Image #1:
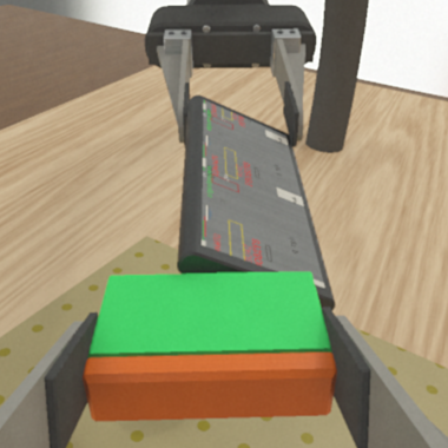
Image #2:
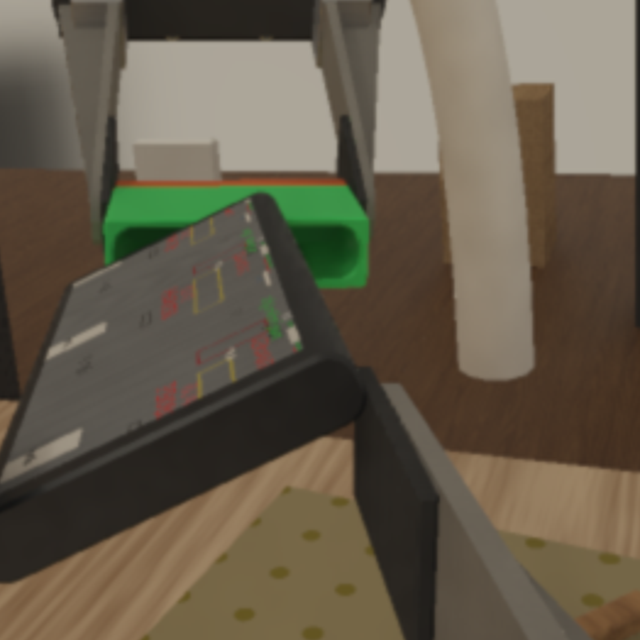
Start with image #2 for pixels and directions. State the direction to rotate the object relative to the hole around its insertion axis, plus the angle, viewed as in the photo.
clockwise, 26°
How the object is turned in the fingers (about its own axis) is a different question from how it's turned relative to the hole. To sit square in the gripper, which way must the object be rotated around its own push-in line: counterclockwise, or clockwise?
It must be rotated clockwise, by 26 degrees.
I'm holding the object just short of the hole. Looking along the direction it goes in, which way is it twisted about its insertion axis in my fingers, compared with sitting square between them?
Counterclockwise
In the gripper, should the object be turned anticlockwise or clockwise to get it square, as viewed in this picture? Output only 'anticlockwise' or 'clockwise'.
clockwise
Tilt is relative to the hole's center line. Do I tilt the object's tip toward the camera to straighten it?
Yes.
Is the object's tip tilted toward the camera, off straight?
No.
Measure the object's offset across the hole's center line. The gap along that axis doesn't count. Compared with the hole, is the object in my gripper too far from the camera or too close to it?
It's too close to the camera.
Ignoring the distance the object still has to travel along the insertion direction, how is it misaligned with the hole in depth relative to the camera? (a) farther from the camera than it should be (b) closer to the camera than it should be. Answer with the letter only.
b
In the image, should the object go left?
No
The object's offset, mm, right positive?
-15.7 mm
